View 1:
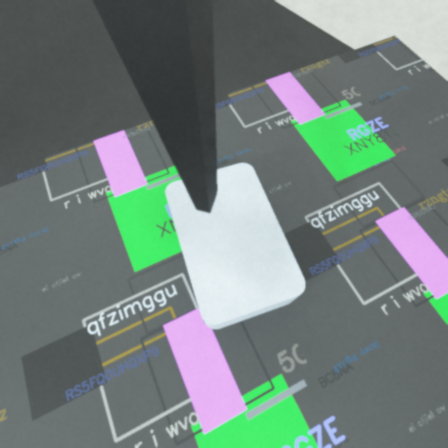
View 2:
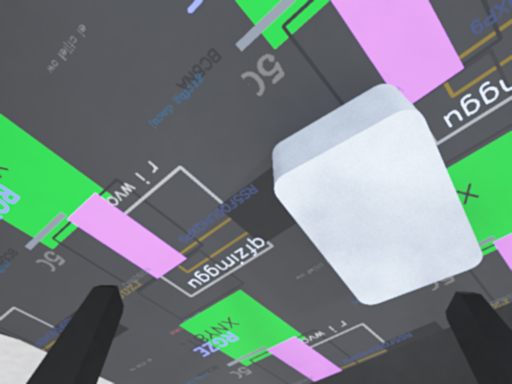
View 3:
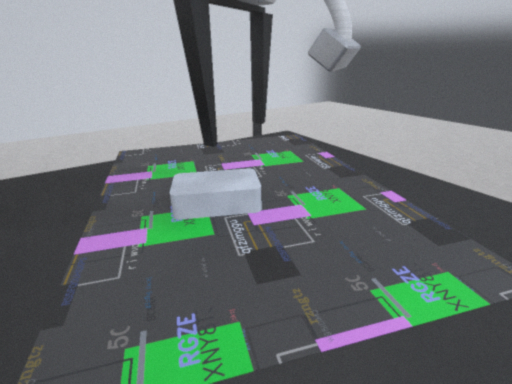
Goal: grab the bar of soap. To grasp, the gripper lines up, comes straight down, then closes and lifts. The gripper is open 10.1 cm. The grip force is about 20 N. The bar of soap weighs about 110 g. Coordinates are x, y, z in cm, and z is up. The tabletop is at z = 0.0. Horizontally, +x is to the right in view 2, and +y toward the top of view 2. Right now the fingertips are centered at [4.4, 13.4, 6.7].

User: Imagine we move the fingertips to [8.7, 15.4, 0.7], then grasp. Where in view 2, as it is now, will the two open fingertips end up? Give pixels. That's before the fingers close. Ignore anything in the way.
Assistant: [261, 146] and [506, 151]

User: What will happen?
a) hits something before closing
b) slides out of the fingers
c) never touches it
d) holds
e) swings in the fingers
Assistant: d
